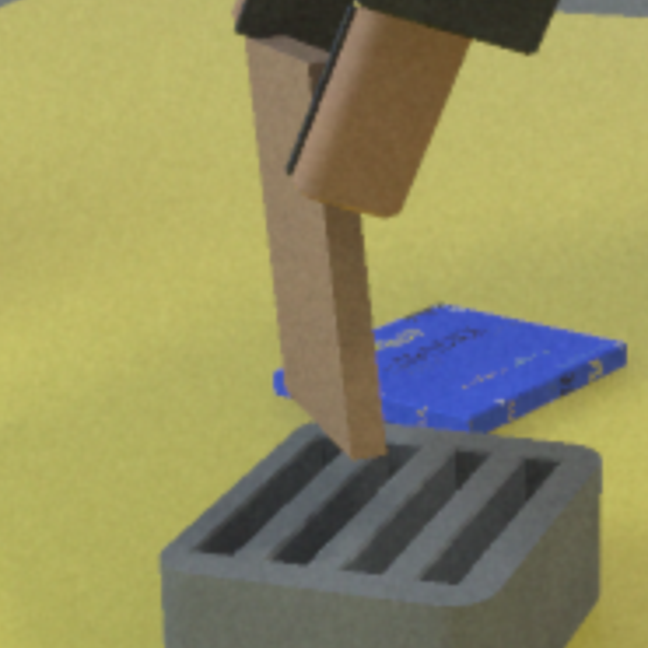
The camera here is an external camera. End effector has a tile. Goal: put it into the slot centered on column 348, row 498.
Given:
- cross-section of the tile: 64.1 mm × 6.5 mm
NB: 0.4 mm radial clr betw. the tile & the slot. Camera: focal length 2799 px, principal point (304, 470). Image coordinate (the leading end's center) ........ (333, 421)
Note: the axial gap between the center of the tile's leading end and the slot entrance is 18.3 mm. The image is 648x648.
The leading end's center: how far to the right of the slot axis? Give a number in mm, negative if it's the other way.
-3
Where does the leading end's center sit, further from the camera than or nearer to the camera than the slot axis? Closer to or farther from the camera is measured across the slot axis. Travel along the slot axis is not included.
nearer
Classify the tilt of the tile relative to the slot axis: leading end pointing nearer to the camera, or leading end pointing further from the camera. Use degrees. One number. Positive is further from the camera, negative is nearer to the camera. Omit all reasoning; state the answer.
-7.0
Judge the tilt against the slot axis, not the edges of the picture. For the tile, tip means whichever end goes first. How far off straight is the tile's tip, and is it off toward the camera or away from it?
7.0°, toward the camera
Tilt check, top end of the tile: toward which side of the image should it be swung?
Right
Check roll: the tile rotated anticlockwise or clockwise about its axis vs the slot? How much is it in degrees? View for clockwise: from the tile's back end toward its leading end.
32.7° anticlockwise
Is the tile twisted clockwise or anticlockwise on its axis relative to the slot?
anticlockwise
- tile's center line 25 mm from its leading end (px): (318, 290)
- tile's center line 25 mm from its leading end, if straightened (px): (330, 293)
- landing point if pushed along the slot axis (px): (335, 512)
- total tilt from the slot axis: 8.5°
